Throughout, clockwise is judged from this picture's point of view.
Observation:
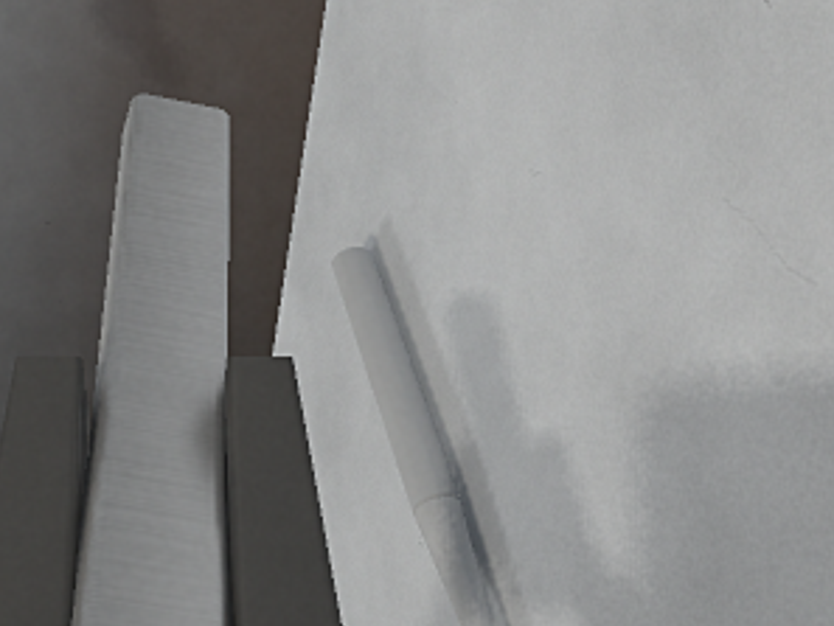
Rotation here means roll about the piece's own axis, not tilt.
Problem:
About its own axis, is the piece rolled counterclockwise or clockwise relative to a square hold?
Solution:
clockwise
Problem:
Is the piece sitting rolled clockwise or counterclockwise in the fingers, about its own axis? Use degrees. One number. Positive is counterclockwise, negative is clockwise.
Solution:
-12
